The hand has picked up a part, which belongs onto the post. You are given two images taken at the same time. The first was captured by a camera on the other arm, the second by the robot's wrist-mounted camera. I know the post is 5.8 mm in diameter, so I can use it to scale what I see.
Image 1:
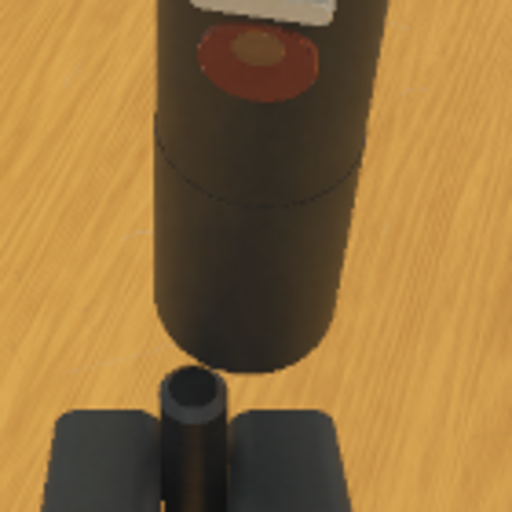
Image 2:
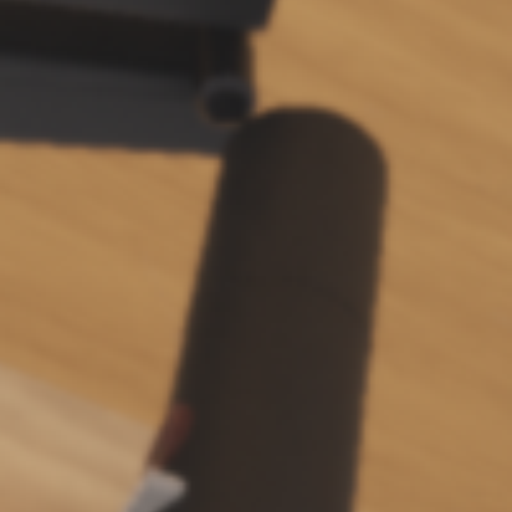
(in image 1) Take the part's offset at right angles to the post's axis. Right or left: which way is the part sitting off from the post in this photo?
right
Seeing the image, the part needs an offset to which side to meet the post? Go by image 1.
The left
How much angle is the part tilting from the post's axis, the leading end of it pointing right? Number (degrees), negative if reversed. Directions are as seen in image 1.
-2
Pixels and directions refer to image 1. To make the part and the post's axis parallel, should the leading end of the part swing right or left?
right
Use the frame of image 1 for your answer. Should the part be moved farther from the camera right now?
No
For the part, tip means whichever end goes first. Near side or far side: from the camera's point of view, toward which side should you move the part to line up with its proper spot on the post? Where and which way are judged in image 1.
Near side
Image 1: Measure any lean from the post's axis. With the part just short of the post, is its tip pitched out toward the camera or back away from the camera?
Back away from the camera
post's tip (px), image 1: (193, 387)
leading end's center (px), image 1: (244, 292)
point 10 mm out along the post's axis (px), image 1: (192, 309)
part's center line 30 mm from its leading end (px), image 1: (264, 73)
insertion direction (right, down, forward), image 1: [0.02, 0.80, 0.60]
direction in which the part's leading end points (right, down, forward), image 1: [-0.01, 0.70, 0.72]
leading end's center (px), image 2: (304, 172)
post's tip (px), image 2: (226, 107)
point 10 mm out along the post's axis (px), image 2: (229, 173)
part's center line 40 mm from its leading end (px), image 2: (254, 483)
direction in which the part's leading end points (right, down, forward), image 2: [0.17, -0.53, 0.83]
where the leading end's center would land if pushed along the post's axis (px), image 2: (303, 162)
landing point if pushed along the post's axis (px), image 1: (244, 303)
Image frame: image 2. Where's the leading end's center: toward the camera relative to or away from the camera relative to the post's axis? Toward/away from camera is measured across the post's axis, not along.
away
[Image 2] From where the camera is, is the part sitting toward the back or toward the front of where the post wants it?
back
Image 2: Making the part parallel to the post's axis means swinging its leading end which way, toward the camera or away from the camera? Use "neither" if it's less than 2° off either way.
neither
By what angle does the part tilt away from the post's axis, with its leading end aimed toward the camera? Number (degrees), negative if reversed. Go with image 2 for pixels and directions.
-1
